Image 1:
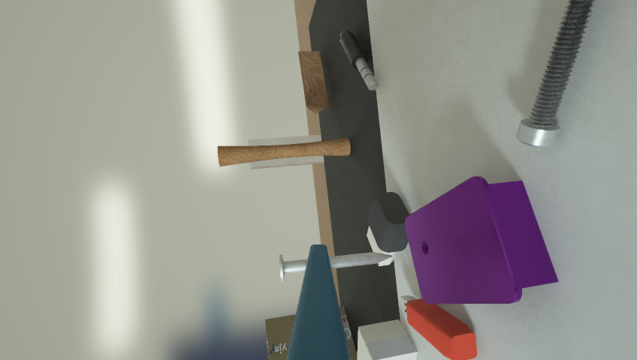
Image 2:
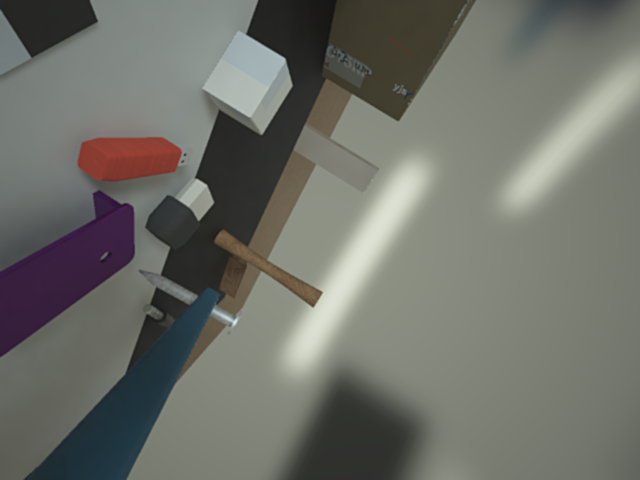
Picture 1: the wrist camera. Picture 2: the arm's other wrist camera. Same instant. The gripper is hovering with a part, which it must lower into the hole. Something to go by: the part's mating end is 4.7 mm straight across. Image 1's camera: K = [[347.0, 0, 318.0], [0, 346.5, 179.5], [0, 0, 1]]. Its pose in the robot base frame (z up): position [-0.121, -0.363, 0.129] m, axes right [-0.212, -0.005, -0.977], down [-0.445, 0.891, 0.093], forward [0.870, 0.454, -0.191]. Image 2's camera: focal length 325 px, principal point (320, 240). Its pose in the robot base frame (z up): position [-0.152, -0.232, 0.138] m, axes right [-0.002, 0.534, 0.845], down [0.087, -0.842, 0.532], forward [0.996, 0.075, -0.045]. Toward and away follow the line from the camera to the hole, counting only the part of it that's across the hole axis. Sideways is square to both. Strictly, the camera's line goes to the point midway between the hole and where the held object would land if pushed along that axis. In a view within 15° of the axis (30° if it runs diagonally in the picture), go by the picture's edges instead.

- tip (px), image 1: (391, 256)
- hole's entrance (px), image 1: (424, 247)
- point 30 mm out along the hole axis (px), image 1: (354, 257)
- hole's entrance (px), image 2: (106, 257)
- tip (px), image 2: (138, 270)
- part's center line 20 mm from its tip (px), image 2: (182, 294)
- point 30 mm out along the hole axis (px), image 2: (167, 297)
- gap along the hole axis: 1.4 cm
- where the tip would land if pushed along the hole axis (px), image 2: (111, 252)
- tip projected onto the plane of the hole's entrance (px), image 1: (423, 251)

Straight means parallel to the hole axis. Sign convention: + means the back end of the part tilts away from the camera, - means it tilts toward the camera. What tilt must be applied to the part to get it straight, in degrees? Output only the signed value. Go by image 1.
-6

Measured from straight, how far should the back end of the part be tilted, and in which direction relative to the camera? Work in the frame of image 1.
6°, toward the camera

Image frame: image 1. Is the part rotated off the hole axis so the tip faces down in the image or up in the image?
down

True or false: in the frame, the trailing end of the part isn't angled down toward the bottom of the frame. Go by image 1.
True

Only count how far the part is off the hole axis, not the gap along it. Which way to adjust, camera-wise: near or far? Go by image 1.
Near.

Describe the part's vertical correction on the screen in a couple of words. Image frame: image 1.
Move it up

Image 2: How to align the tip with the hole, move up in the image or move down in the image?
down

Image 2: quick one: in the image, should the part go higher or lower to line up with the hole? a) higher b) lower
b

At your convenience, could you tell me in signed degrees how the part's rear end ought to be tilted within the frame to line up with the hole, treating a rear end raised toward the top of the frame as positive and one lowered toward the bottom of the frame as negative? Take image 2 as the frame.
-4°
